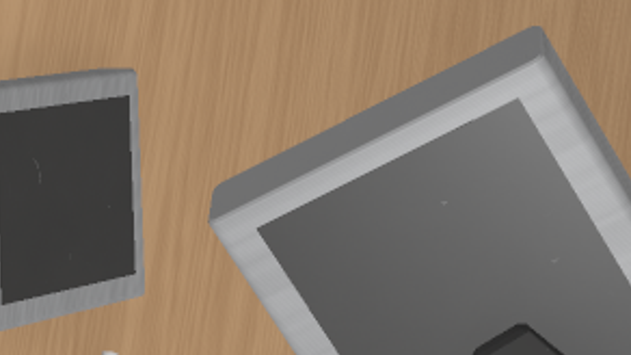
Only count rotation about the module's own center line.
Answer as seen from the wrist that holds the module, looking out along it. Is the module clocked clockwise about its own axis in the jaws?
No
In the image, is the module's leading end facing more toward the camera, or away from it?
Toward
